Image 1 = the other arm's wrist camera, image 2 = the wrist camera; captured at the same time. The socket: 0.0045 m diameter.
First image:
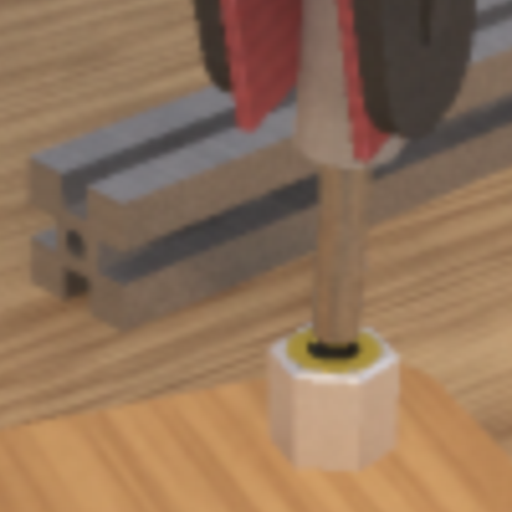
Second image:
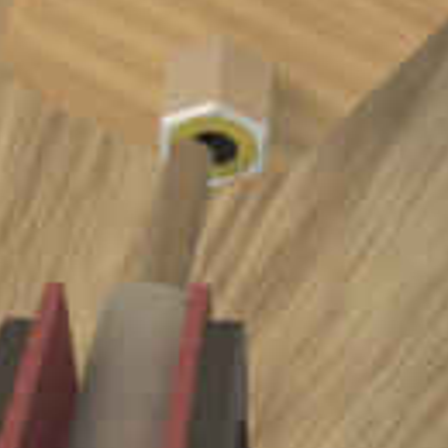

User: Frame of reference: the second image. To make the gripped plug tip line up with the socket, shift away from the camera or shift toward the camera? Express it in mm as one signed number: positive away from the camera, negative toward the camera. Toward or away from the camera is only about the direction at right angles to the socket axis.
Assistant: 2.2
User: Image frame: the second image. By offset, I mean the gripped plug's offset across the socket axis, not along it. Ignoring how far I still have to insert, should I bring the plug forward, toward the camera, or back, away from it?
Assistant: I should bring it back.
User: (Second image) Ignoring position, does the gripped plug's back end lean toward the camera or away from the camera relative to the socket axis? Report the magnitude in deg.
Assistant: 1.1 degrees toward
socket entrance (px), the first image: x=334, y=349
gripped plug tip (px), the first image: x=335, y=337
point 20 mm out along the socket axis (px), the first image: x=337, y=128
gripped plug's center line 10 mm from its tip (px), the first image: x=342, y=230
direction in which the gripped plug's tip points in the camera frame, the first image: [-0.02, 0.87, 0.49]
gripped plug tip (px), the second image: x=191, y=151
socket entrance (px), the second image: x=213, y=148
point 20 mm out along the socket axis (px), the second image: x=193, y=334
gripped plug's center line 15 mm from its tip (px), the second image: x=162, y=287
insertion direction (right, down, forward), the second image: [0.02, -0.73, 0.68]
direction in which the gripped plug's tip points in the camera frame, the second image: [0.08, -0.71, 0.70]
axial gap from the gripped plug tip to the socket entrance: 2.7 mm
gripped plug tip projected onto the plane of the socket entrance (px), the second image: x=194, y=128
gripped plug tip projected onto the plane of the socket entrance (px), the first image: x=335, y=366
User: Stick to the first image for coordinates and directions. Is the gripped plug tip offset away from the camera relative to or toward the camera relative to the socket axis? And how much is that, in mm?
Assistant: 2.8 mm toward
